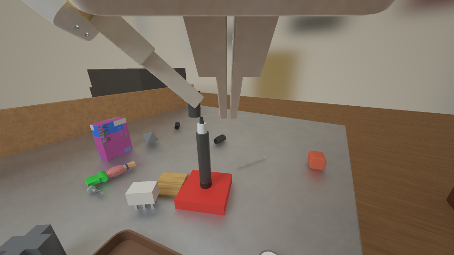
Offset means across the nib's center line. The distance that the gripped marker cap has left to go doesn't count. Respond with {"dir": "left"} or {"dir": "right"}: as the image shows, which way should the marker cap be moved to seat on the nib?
{"dir": "right"}
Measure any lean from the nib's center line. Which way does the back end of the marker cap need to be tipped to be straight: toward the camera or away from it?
The back end needs to be tipped toward the camera.
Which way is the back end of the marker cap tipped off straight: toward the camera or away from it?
The back end is tipped away from the camera.
